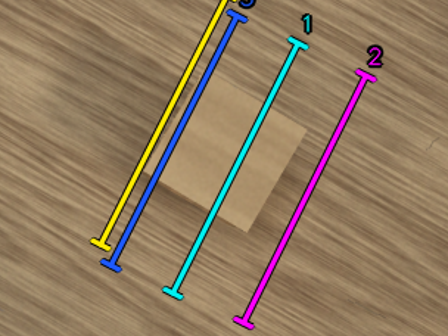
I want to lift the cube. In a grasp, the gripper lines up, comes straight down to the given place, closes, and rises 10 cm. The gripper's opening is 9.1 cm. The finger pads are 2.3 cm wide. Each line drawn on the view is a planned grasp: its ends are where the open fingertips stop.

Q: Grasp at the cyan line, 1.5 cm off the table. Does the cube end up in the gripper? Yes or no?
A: Yes
